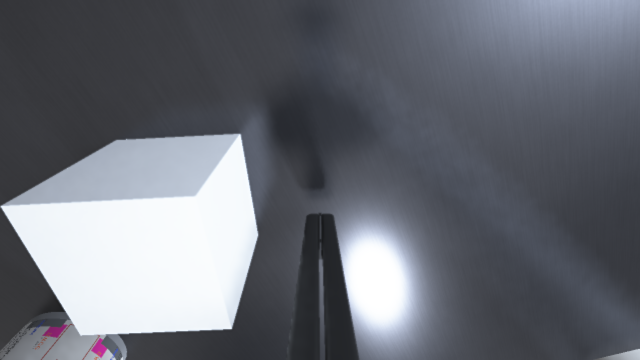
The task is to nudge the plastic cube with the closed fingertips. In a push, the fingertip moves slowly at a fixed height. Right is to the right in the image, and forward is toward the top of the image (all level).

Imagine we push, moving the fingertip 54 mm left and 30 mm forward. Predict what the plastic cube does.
It slides, and turns counterclockwise by about 30° (seen from above).

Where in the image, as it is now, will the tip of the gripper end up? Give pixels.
[201, 163]

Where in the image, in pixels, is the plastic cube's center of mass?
[168, 224]

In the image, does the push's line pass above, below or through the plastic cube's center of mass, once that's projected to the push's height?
Above it
